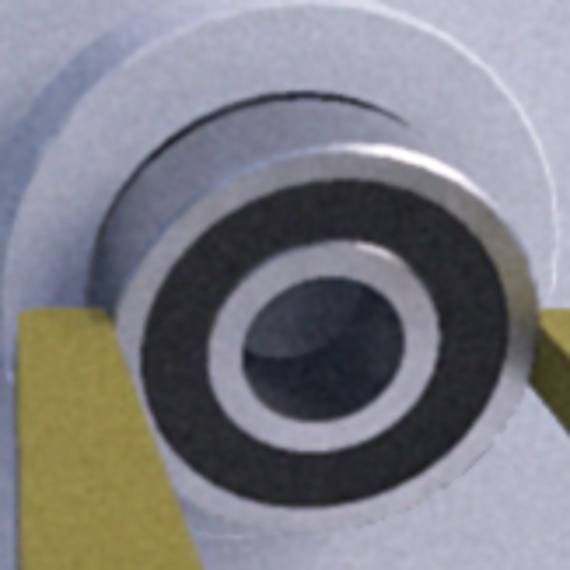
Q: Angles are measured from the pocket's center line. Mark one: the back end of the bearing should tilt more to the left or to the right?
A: right
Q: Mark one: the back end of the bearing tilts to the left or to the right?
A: left
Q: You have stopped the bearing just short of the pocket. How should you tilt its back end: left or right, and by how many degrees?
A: Right, 5°
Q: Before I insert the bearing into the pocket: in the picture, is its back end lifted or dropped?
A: Dropped
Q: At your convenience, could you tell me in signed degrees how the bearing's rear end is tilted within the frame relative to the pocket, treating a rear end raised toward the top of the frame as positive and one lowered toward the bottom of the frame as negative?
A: -4°
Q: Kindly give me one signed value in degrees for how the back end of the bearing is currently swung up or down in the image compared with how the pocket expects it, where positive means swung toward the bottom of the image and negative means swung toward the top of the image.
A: +4°
